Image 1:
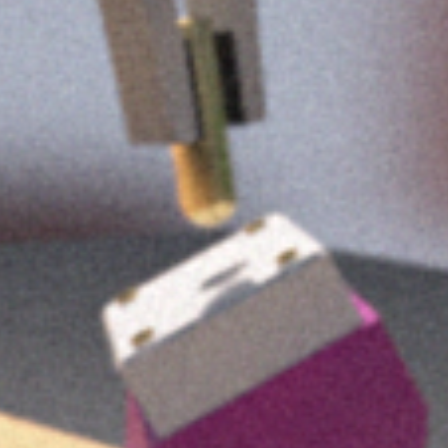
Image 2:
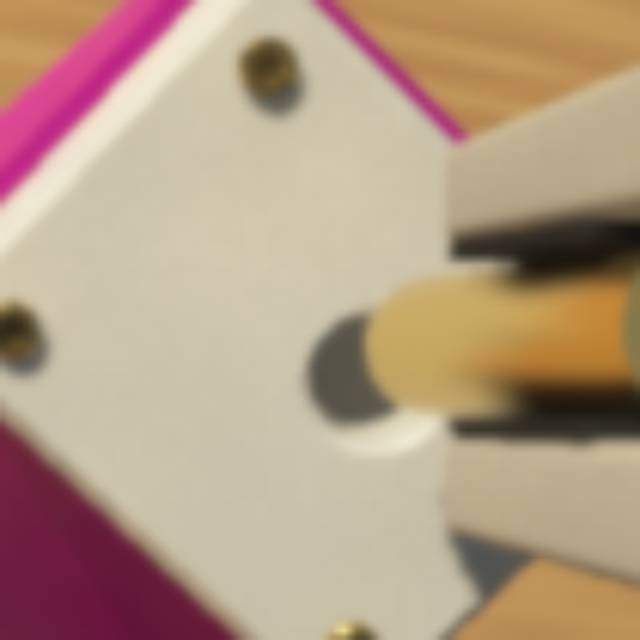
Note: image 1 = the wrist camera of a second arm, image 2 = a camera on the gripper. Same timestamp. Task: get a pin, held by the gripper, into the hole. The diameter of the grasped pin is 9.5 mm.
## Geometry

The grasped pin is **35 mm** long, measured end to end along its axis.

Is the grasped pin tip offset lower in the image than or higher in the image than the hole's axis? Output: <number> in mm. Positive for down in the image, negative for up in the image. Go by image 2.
-4.3
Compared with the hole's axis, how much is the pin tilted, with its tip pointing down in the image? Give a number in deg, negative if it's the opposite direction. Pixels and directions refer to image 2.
12.8
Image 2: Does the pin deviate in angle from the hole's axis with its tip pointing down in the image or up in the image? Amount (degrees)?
12.8° down
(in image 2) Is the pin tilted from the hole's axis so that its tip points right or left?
Left
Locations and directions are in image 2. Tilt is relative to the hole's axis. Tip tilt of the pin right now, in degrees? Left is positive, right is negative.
+15.9°
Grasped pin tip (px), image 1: [213, 223]
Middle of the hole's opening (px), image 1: [221, 277]
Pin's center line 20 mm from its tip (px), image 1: [195, 107]
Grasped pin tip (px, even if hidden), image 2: [405, 347]
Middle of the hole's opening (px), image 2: [378, 382]
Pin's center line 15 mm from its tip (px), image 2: [514, 340]
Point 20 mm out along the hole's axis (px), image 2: [430, 450]
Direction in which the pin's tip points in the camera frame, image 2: [-0.29, 0.00, 0.96]
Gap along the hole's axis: 8.3 mm
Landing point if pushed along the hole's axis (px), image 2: [385, 325]
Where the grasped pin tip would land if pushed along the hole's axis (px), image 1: [236, 265]
